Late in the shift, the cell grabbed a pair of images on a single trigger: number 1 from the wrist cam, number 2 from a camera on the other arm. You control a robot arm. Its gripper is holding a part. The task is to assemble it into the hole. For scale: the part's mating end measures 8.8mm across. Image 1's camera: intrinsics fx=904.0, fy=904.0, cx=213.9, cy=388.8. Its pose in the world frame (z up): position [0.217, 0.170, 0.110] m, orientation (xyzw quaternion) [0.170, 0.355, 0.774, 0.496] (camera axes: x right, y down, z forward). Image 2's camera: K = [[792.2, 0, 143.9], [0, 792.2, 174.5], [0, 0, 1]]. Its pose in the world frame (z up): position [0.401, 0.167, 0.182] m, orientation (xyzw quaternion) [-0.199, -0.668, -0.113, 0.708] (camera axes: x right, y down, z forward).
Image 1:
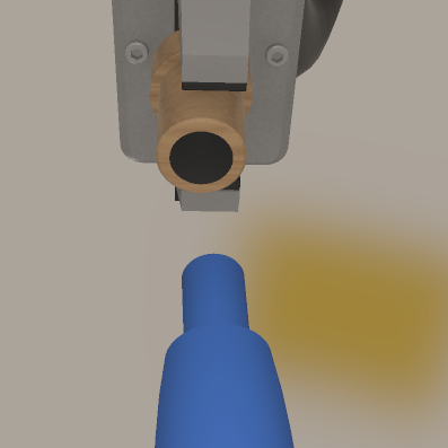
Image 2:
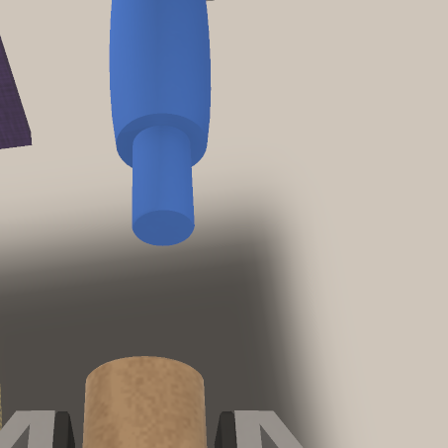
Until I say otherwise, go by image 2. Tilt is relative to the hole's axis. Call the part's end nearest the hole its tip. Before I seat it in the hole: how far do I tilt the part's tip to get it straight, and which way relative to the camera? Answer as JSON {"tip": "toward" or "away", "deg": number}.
{"tip": "away", "deg": 2}
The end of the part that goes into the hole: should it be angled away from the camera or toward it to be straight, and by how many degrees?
Away from the camera, 2°
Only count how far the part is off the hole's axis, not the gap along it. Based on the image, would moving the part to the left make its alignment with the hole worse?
No
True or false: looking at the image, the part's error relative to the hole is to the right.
True
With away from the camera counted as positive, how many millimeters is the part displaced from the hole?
1.6 mm
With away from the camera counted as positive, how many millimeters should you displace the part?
-1.6 mm
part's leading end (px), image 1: x=212, y=275
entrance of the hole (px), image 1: x=201, y=158
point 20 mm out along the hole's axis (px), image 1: x=201, y=246
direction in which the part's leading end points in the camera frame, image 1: [-0.05, -0.77, 0.63]
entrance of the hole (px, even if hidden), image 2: x=144, y=380
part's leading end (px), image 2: x=163, y=228
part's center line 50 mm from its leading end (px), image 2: x=158, y=5
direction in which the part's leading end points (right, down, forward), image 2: [0.00, 0.76, -0.65]
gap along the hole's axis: 23.2 mm
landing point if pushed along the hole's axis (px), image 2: x=166, y=386
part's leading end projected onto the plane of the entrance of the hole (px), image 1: x=211, y=172
